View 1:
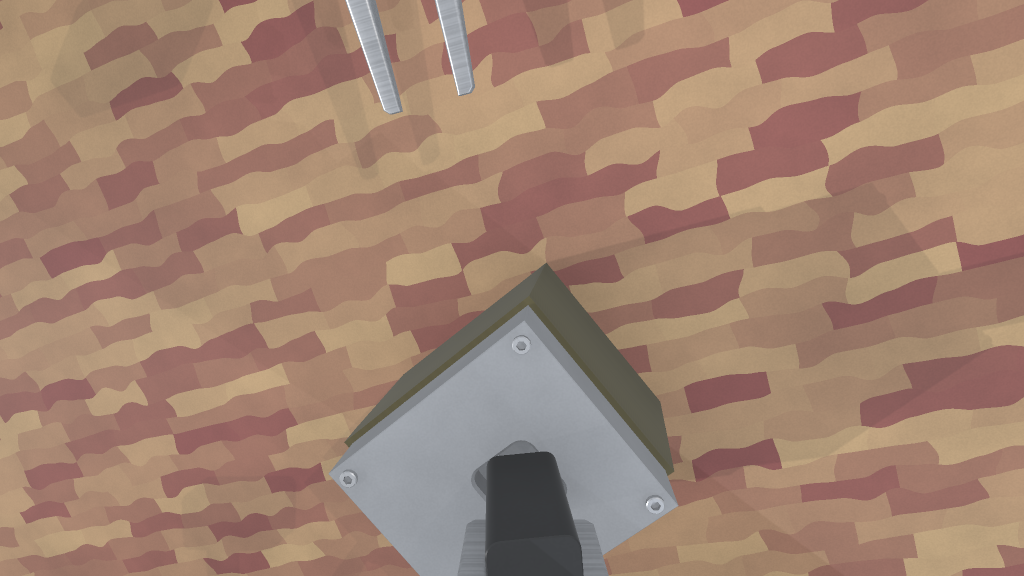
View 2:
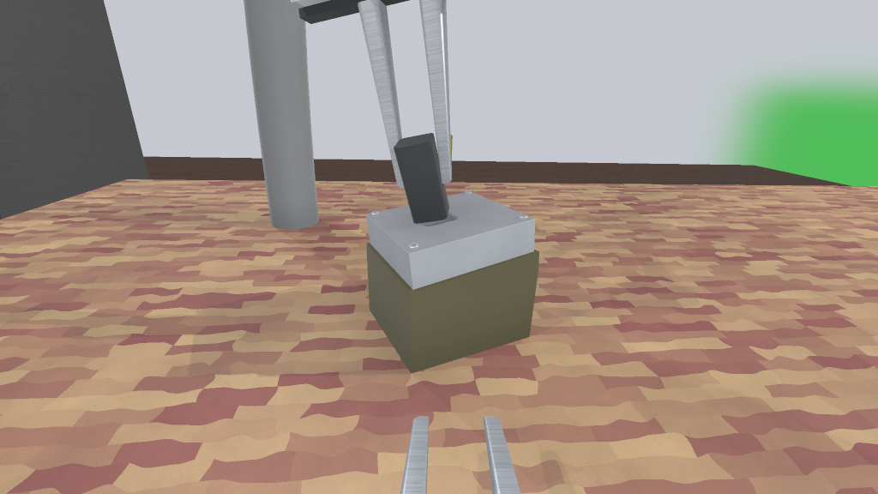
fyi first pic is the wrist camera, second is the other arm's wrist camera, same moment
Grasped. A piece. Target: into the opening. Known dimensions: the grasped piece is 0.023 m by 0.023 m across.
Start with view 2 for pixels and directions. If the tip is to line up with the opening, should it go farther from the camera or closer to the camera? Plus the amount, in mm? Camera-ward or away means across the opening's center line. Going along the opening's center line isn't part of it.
0 mm
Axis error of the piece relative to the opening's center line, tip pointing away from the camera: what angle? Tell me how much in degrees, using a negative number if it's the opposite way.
+3.4
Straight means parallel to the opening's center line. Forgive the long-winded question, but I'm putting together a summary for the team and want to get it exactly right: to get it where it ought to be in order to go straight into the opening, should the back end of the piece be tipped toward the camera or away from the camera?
Away
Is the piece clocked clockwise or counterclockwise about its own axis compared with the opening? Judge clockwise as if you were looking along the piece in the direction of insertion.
clockwise
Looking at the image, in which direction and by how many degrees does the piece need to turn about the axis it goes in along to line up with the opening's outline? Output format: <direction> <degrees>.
counterclockwise 34.5
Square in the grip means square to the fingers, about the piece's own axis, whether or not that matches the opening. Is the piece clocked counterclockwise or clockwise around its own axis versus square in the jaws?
counterclockwise
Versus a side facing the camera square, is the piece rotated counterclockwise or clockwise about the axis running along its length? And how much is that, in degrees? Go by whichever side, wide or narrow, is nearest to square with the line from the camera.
clockwise, 13.2°
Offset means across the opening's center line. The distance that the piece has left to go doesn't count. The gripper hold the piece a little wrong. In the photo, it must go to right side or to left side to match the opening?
Right side
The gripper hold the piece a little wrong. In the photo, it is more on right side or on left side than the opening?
Left side
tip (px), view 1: [523, 486]
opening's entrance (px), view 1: [518, 485]
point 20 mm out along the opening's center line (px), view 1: [513, 521]
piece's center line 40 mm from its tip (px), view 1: [532, 557]
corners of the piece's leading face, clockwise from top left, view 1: [485, 456], [555, 449], [560, 516], [491, 523]
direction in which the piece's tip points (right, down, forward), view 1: [-0.03, -0.09, 1.00]
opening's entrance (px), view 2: [434, 217]
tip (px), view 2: [431, 214]
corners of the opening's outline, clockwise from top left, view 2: [411, 216], [442, 209], [459, 218], [426, 226]
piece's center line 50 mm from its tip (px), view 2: [414, 141]
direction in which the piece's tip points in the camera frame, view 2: [0.21, 0.86, 0.47]
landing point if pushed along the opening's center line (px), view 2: [432, 217]
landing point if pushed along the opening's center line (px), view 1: [523, 483]
